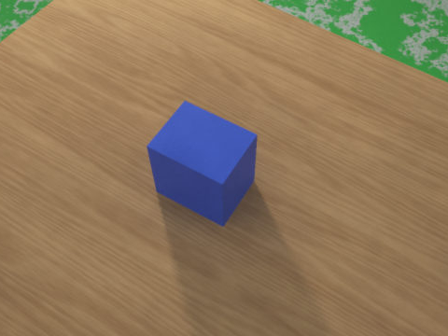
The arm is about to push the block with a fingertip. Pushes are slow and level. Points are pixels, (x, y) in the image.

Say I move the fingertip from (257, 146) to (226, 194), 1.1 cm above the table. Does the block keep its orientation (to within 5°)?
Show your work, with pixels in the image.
In the image, it goes mostly down.
The center of mass is at (204, 164). Projected to the push's height, it's at (205, 179).
The push's line passes right of the center of mass.
Pushing down, right of the center of mass, turns it clockwise.
Answer: No
